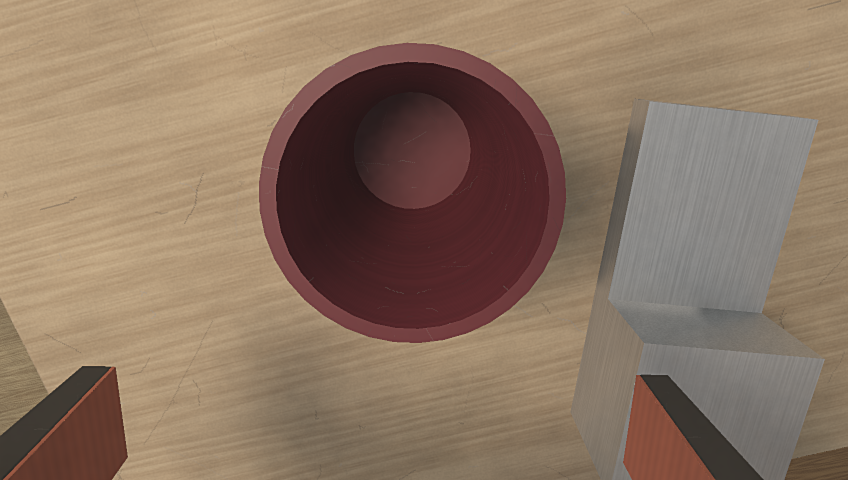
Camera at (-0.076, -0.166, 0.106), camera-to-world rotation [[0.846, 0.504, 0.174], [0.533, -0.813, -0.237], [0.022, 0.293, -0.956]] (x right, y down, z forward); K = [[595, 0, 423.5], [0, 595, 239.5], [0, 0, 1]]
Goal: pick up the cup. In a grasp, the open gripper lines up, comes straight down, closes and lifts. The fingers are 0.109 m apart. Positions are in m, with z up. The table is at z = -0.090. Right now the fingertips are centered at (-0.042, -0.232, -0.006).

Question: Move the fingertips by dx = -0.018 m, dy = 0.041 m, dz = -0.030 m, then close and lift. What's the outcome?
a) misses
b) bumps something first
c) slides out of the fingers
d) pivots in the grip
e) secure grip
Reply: e

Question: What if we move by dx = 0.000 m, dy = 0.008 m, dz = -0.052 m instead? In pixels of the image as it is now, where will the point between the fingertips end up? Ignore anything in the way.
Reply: (401, 294)

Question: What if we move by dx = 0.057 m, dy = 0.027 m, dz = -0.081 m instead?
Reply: (570, 301)
